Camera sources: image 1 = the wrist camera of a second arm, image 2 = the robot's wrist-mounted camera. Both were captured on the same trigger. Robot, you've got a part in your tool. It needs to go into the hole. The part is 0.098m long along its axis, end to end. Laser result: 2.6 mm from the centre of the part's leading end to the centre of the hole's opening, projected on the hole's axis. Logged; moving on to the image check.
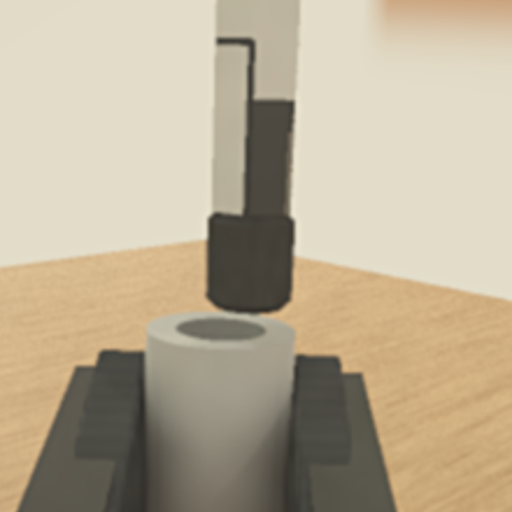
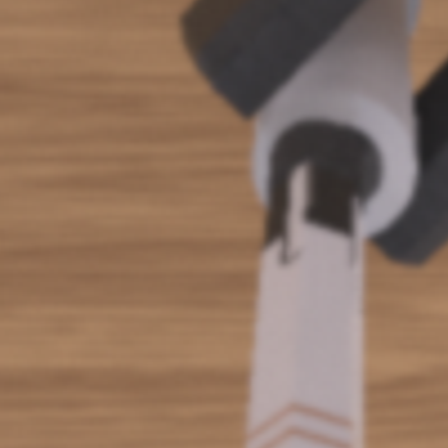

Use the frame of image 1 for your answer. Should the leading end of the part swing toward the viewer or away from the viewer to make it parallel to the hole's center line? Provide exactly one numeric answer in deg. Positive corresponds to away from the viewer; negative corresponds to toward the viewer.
0
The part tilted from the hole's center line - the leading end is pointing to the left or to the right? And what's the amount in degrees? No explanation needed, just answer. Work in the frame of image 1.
0°
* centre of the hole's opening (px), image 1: (221, 329)
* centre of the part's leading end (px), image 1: (248, 306)
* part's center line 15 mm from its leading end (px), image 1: (253, 156)
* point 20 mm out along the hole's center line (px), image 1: (227, 128)
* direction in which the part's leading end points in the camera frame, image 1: [-0.04, 0.95, 0.31]
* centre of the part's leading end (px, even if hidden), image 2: (317, 158)
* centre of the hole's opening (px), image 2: (334, 169)
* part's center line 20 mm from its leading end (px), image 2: (312, 266)
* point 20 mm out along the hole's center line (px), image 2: (331, 274)
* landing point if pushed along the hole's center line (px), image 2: (318, 145)
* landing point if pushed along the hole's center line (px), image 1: (247, 331)
